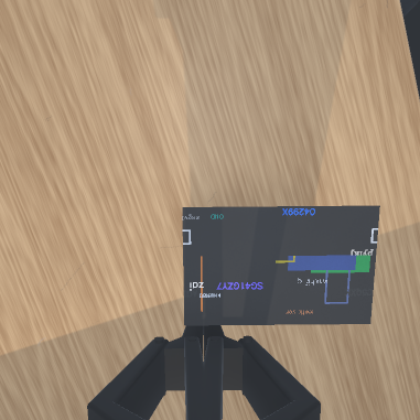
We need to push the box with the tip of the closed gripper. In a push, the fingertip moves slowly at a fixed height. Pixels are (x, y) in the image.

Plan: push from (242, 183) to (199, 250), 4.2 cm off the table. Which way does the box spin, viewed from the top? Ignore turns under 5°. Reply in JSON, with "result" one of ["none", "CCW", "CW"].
{"result": "CCW"}
